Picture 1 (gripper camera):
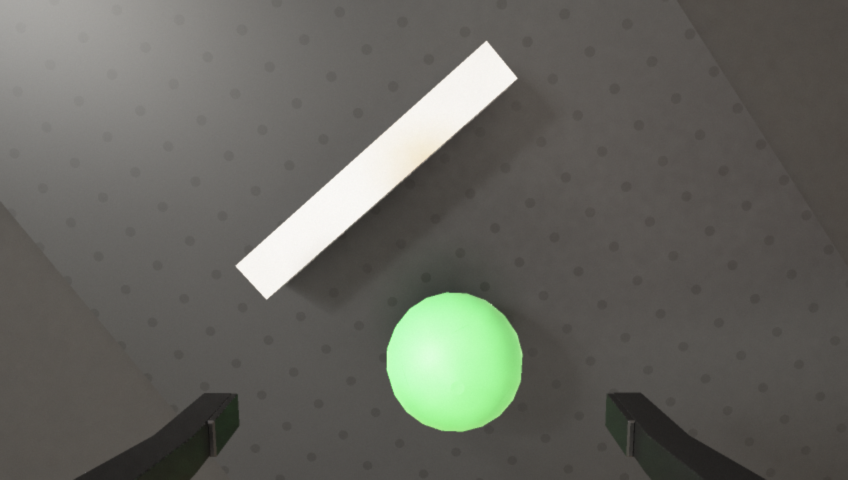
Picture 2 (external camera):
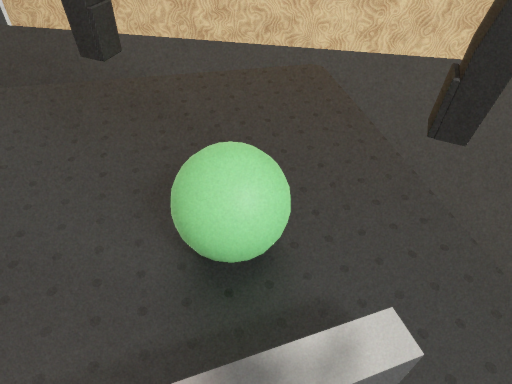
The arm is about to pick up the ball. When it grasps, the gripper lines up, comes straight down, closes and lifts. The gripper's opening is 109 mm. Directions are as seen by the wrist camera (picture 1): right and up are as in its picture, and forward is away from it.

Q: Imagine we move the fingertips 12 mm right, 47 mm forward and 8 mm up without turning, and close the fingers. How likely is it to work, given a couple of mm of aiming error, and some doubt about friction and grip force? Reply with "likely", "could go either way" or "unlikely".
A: unlikely

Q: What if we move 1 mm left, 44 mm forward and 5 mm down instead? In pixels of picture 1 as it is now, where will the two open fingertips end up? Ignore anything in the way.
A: (275, 386) and (562, 385)

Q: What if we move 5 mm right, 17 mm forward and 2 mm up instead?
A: (272, 385) and (602, 385)
